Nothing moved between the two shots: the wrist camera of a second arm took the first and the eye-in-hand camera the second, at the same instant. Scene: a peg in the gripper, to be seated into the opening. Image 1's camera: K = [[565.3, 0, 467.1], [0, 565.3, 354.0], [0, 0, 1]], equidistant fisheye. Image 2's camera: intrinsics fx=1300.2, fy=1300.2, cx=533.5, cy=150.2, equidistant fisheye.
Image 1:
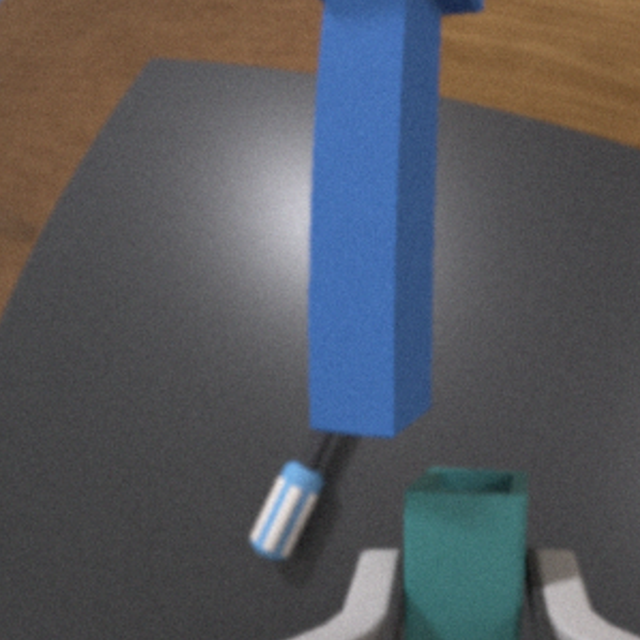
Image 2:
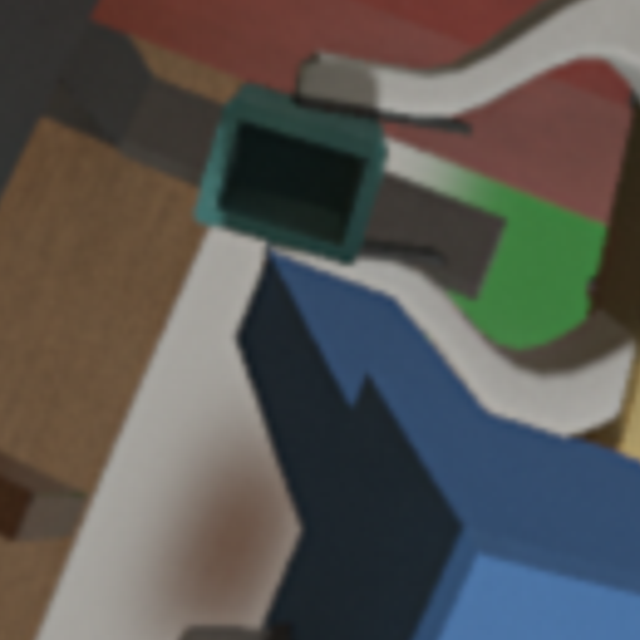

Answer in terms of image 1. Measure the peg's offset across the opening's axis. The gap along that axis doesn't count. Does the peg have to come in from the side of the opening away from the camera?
No
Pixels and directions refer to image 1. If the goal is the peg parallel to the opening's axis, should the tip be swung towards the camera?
Yes
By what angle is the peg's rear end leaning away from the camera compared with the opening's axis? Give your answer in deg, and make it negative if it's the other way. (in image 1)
-10
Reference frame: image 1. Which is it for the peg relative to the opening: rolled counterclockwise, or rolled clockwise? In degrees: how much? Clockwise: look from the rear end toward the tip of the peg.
Clockwise, 6 degrees
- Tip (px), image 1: (375, 420)
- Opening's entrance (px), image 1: (472, 480)
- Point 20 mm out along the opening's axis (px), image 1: (475, 352)
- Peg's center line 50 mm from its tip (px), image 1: (382, 78)
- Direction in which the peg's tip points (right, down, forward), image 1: [-0.02, 0.99, 0.14]
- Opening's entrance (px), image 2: (291, 183)
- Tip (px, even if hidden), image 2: (313, 314)
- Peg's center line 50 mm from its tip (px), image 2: (402, 472)
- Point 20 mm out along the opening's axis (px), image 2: (284, 211)
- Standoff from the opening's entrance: 0.0094 m
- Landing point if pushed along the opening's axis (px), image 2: (315, 296)
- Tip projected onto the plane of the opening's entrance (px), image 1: (374, 484)
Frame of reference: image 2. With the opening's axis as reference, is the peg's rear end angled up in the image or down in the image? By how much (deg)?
Down, 2 degrees
